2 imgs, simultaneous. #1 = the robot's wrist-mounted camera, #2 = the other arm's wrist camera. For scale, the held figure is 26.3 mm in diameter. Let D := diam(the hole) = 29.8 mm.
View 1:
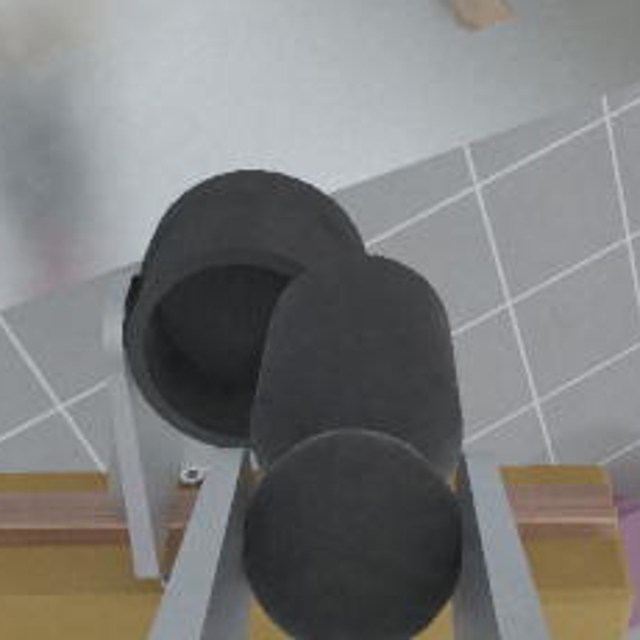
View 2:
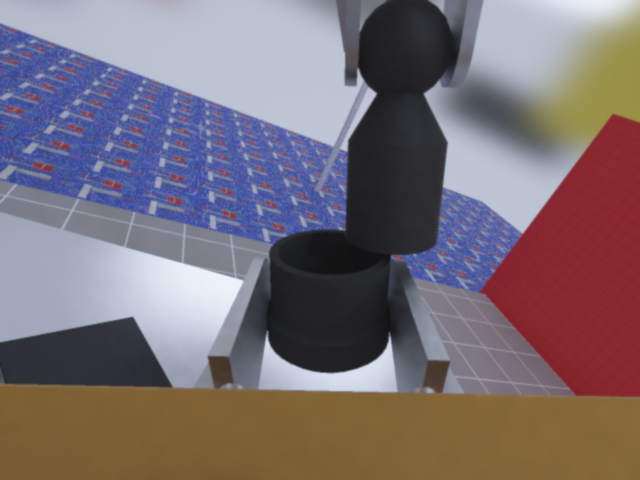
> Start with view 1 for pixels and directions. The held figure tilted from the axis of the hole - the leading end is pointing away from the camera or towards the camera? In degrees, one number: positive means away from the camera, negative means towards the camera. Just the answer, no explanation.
3
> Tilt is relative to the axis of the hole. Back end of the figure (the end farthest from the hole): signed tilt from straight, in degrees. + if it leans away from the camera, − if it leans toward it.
-3°
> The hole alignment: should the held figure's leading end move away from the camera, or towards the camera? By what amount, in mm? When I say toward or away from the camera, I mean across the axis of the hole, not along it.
away, 6.4 mm
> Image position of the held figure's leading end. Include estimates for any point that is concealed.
(360, 337)
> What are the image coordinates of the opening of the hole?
(243, 355)
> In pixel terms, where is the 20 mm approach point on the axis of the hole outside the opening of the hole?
(229, 428)
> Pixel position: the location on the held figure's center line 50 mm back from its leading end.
(352, 541)
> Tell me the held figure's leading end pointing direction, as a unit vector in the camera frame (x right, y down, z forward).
[0.01, -0.49, 0.87]
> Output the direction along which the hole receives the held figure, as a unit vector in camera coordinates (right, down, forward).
[0.00, -0.54, 0.84]
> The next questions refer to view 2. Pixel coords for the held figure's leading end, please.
(390, 239)
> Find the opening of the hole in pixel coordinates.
(330, 250)
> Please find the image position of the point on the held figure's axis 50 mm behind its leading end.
(403, 50)
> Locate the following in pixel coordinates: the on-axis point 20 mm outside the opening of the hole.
(331, 182)
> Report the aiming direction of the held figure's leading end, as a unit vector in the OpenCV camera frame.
[-0.01, 0.94, 0.33]
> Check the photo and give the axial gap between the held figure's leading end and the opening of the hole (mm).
2.4 mm
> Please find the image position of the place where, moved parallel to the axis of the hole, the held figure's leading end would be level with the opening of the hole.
(389, 246)
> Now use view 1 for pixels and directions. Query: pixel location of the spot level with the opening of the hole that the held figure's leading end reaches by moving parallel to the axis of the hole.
(360, 329)
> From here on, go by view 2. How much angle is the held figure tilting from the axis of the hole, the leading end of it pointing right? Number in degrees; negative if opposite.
1
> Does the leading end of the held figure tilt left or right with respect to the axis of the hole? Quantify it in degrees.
right, 1°
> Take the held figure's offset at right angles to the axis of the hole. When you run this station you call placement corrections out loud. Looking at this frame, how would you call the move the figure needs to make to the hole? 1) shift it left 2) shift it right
1
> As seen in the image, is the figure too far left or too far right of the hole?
Too far right
